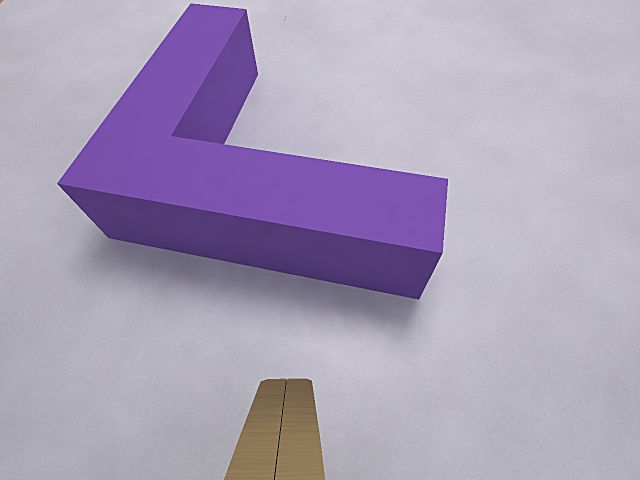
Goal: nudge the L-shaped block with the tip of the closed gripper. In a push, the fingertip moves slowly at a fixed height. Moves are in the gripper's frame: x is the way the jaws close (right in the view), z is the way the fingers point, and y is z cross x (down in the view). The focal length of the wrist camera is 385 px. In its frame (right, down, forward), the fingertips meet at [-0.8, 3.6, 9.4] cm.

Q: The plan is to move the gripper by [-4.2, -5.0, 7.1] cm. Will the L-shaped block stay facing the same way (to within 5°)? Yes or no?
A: No

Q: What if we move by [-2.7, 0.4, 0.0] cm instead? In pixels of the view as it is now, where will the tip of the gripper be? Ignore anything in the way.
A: [179, 404]

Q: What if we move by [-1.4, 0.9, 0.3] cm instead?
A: [238, 409]
